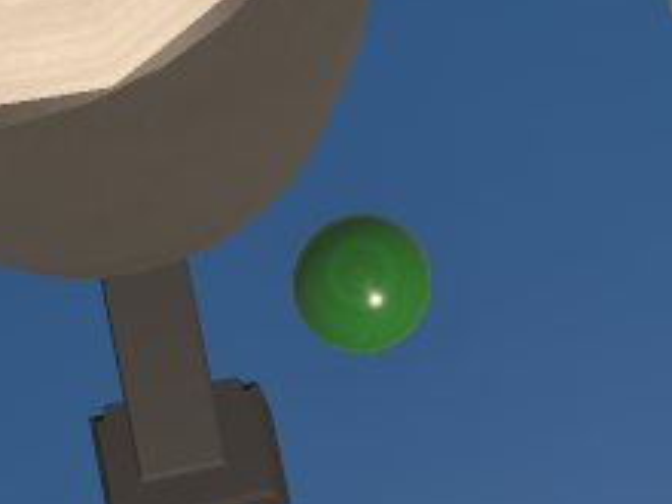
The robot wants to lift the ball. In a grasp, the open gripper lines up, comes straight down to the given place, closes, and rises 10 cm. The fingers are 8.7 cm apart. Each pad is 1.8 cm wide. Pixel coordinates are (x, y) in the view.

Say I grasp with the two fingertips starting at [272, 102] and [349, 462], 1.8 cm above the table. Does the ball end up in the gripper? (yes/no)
yes
